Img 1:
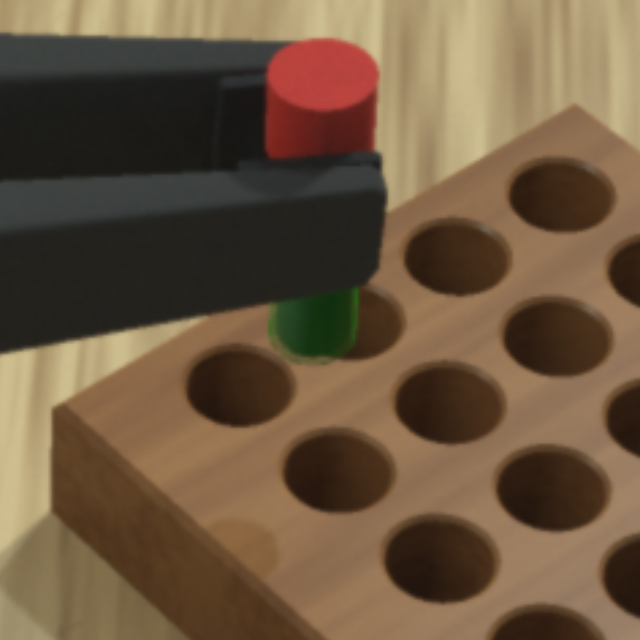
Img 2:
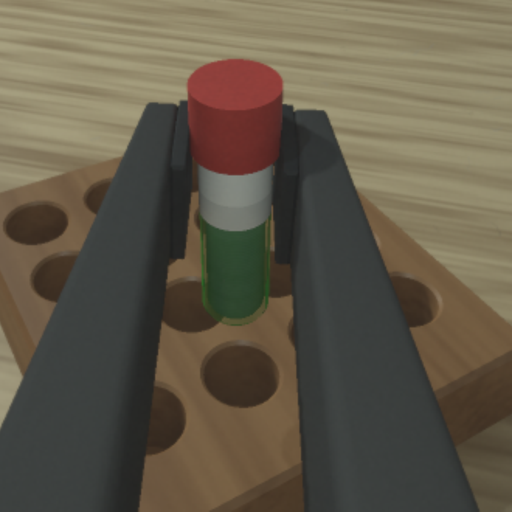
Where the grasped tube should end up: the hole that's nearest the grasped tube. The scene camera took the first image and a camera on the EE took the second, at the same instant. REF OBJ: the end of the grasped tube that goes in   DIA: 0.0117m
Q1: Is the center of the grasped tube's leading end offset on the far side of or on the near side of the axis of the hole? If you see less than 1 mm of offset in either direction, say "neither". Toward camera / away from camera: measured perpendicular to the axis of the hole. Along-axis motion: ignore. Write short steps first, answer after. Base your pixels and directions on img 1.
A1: Img 1: bottom at (311, 338), hole at (337, 470)
Img 2: bottom at (235, 302), hole at (241, 372)
Let g be the gap along the axis, d the offset away from img 1's camera, and s the offset to the right in img 1
s ≈ -5.2 mm
In img 1 it looks 17.3 mm out along the axis: 0.68 g + 0.73 d + 0.01 s = 17.3
In img 2 it looks -1.7 mm across the axis (right is positive): -0.98 d + 0.21 s = -1.7
Solving: g = 24.9 mm, d = 0.6 mm
Answer: neither
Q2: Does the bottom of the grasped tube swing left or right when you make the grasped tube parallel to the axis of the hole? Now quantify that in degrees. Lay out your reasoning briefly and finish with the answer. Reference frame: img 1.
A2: Bottom at (311, 338)
30 mm back along its center line: (319, 170)
If it were straight, that would be at (327, 174)
The difference has a component of 8.3 px left
At about 7.75 px/mm, that's 8.3 / 7.75 = 1.1 mm
Its top leans asin(1.1 / 30) = 2° that way, so its bottom points right
Answer: 2° left
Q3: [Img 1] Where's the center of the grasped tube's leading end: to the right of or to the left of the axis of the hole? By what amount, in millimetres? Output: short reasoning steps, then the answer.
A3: Bottom at (311, 338), hole at (337, 470)
Gap along the axis ≈ 24.6 mm
Pushed straight in, it lands at (300, 463)
Its miss has a component of 37.2 px left
Scale that way ≈ 7.17 px/mm
Offset = 37.2 / 7.17 = 5.2 mm
Answer: 5.2 mm left
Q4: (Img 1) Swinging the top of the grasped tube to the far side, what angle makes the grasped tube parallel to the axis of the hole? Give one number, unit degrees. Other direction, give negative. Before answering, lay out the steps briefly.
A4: If it were straight, the grasped tube would be seen about 45° from end-on
It's seen about 46° from end-on
Its top leans 46 - 45 = 1° to the far side, so its bottom points to the near side
Answer: -1
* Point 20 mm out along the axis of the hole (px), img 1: (347, 369)
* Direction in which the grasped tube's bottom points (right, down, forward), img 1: [0.06, 0.66, 0.75]
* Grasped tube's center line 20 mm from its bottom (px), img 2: (235, 217)
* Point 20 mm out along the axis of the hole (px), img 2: (245, 301)
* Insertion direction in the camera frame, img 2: [-0.01, 0.85, 0.53]
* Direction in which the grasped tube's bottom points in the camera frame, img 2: [0.02, 0.84, 0.55]
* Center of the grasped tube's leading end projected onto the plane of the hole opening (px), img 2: (231, 392)
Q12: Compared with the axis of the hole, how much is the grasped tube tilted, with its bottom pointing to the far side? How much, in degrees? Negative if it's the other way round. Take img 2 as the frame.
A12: 2
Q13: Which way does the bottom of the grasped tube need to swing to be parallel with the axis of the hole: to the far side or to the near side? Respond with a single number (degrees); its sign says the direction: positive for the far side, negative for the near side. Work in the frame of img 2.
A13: -2
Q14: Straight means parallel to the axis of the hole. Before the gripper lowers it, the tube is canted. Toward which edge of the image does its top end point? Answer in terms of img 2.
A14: Left
